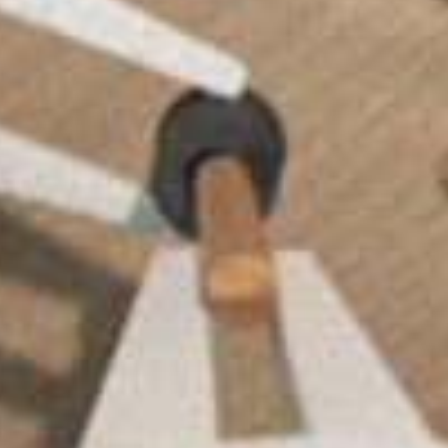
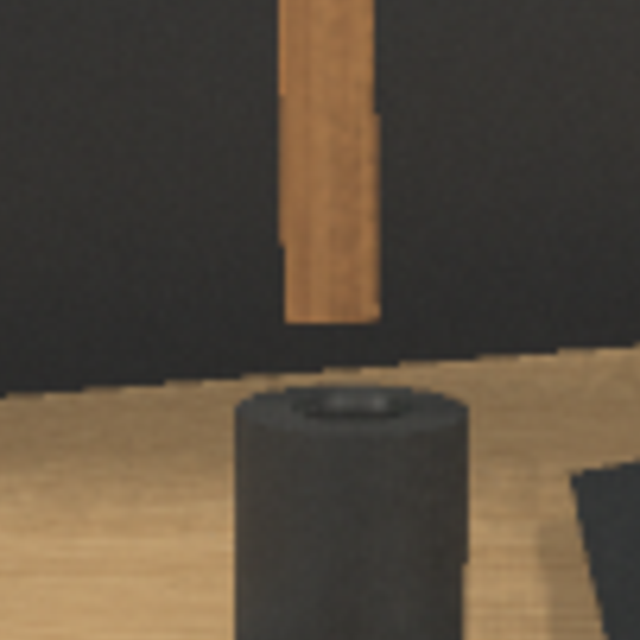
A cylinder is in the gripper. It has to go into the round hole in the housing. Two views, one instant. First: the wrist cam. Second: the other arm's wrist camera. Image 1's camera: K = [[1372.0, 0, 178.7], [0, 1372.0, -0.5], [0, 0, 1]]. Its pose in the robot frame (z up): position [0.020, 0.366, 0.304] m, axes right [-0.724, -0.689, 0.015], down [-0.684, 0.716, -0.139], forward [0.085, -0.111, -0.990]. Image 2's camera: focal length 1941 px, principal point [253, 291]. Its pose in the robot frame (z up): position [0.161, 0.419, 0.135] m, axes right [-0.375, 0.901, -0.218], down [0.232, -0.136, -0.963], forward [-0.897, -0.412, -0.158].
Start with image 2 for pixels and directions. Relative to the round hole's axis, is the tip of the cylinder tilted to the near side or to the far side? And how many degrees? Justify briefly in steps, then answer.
If it were straight, the cylinder would be seen about 80° from end-on
It's seen about 84° from end-on
Its tail end leans 84 - 80 = 4° to the far side, so its tip points to the near side
=> near side, 4 degrees
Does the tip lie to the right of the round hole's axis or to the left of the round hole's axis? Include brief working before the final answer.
Tip at [332, 318], round hole at [352, 408]
Gap along the axis ≈ 7.4 mm
Pushed straight in, it lands at [331, 405]
Its miss has a component of 20.9 px left
Scale that way ≈ 12.06 px/mm
Offset = 20.9 / 12.06 = 1.7 mm
=> left
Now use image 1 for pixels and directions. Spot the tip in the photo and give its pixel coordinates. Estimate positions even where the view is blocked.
[222, 182]
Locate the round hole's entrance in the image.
[214, 181]
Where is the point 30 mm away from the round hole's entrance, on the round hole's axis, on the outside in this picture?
[205, 227]
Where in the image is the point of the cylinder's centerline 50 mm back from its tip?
[240, 276]
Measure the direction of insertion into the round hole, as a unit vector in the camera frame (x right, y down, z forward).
[0.06, -0.07, 1.00]
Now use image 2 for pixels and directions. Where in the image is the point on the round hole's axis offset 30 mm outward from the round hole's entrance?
[355, 42]
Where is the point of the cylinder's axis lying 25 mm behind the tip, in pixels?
[326, 13]
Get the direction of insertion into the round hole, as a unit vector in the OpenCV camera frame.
[0.00, 0.99, 0.16]
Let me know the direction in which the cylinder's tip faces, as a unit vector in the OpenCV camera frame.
[0.02, 1.00, 0.10]
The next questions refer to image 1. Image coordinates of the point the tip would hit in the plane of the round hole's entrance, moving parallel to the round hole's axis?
[223, 172]
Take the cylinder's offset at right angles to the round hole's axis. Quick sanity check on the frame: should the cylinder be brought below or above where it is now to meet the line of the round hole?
Below
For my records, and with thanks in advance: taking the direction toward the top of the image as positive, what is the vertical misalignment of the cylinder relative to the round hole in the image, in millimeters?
+1.3 mm
